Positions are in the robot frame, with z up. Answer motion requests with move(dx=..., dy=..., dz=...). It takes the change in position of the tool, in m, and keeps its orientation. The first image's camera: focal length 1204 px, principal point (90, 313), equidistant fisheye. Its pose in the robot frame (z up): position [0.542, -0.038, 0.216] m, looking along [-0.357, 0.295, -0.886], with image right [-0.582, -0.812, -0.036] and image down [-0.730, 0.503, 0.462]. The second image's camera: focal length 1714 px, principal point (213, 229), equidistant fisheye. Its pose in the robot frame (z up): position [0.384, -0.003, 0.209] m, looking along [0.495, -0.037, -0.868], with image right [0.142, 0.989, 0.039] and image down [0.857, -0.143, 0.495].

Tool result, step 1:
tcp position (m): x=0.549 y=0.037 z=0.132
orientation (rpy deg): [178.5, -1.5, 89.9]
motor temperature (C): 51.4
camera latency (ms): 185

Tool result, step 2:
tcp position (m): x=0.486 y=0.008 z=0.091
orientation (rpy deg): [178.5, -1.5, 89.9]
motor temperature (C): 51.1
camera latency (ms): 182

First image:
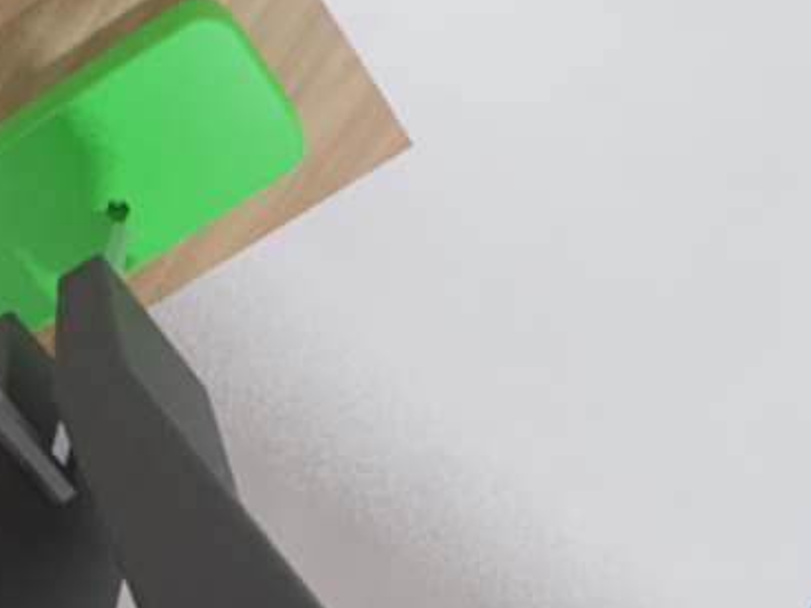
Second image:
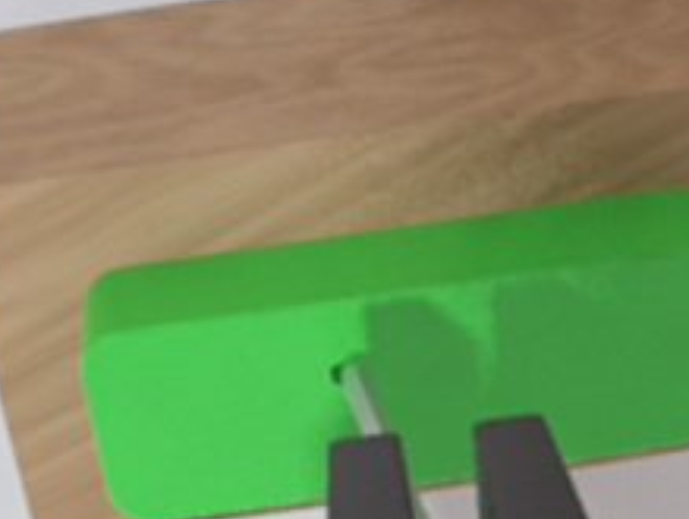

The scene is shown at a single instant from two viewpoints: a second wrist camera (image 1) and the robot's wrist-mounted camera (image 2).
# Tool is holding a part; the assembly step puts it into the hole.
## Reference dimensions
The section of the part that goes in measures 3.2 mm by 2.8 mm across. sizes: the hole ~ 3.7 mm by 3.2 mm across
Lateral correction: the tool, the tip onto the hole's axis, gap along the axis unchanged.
move(dx=0.002, dy=-0.001, dz=0.000)
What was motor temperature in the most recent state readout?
51.1 C
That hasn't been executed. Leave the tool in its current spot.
move(dx=0.000, dy=0.000, dz=0.000)
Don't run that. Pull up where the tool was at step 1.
x=0.549 y=0.037 z=0.132
